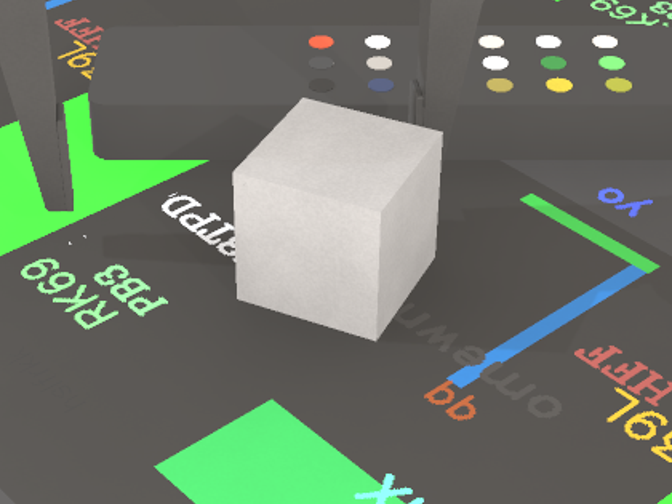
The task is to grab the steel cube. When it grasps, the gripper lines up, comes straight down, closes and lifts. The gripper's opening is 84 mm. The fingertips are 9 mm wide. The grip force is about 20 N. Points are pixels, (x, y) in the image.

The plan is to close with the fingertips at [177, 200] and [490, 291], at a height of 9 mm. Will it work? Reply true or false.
true
